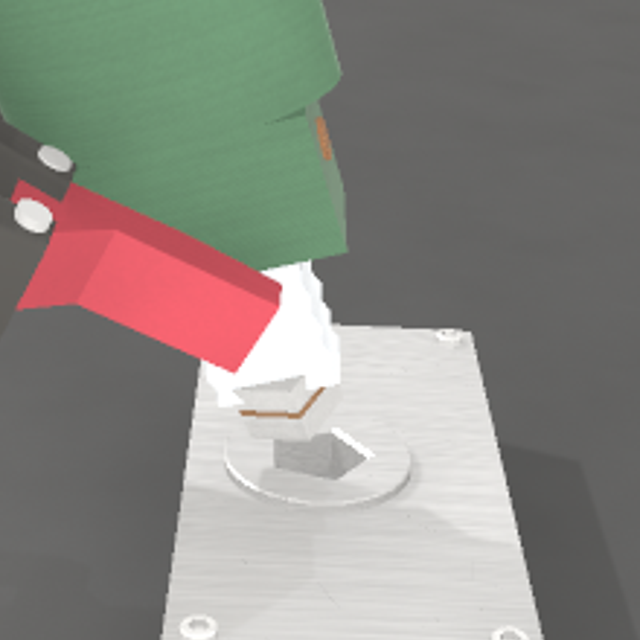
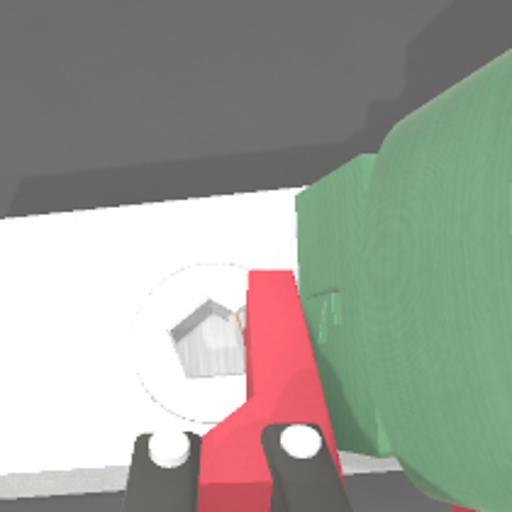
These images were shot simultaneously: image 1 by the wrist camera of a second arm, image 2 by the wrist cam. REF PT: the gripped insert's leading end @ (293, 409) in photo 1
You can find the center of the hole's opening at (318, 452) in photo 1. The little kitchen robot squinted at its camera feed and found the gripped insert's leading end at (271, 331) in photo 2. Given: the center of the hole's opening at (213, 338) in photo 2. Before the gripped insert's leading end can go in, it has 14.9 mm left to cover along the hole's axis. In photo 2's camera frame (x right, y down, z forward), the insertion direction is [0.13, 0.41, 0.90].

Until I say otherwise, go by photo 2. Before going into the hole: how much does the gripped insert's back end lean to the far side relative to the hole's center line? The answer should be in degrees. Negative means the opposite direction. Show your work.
Bottom at (271, 331)
50 mm back along its center line: (393, 308)
If it were straight, that would be at (270, 201)
The difference has a component of 105.2 px to the near side
At about 6.92 px/mm, that's 105.2 / 6.92 = 15.2 mm
Its back end leans asin(15.2 / 50) = 18° that way, so its bottom points to the far side
So: -18

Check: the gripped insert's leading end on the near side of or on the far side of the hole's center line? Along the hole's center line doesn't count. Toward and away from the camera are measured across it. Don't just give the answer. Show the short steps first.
Photo 2: bottom at (271, 331), hole at (213, 338)
Photo 1: bottom at (293, 409), hole at (318, 452)
Let g be the gap along the axis, d the offset away from photo 2's camera, and s the offset to the right in photo 2
s ≈ 11.4 mm
In photo 2 it looks -0.7 mm out along the axis: 0.35 g + 0.93 d - 0.09 s = -0.7
In photo 1 it looks 7.0 mm out along the axis: 0.86 g + 0.02 d - 0.51 s = 7.0
Solving: g = 15.0 mm, d = -5.3 mm
So: near side

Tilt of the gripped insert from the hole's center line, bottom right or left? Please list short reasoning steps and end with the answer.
Bottom at (271, 331)
50 mm back along its center line: (393, 308)
If it were straight, that would be at (270, 201)
The difference has a component of 109.6 px right
At about 7.75 px/mm, that's 109.6 / 7.75 = 14.1 mm
Its back end leans asin(14.1 / 50) = 16° that way, so its bottom points left
So: left
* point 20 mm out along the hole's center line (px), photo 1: (324, 353)
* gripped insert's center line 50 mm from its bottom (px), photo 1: (200, 170)
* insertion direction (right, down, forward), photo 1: [-0.05, 0.83, 0.55]
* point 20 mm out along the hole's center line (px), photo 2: (206, 301)
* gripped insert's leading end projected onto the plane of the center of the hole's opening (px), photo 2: (271, 357)
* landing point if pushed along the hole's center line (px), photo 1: (289, 483)
